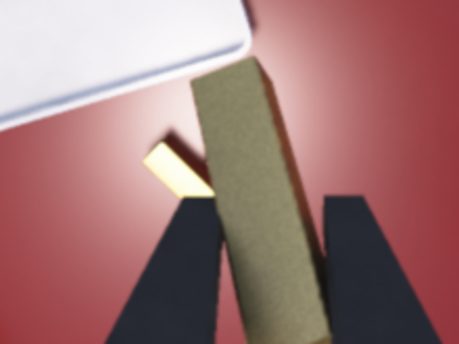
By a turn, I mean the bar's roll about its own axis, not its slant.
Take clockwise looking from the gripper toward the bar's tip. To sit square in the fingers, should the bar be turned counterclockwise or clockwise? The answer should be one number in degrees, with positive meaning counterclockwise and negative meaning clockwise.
-16
